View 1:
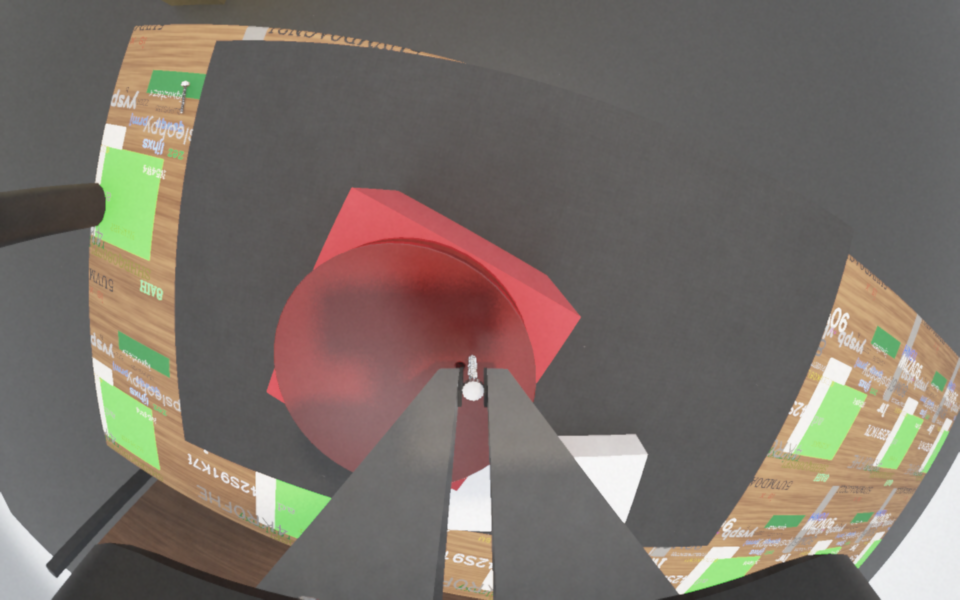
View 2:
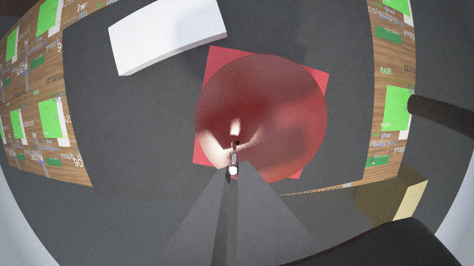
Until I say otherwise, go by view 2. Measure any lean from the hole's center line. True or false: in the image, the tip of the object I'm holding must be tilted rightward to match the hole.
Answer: False
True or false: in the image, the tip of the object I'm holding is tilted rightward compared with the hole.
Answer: True
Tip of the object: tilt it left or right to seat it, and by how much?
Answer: Left by 2.1°
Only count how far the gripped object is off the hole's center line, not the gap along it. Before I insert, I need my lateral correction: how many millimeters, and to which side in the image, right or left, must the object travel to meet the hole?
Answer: 2.9 mm, right
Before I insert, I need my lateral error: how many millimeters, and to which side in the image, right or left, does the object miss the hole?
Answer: 2.9 mm, left
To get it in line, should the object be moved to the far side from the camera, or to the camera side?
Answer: To the camera side, 8.0 mm.
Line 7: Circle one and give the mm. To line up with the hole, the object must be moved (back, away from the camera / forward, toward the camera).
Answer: Forward, toward the camera, 8.0 mm
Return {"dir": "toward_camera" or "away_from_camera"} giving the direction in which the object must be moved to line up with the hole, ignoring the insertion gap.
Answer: {"dir": "toward_camera"}
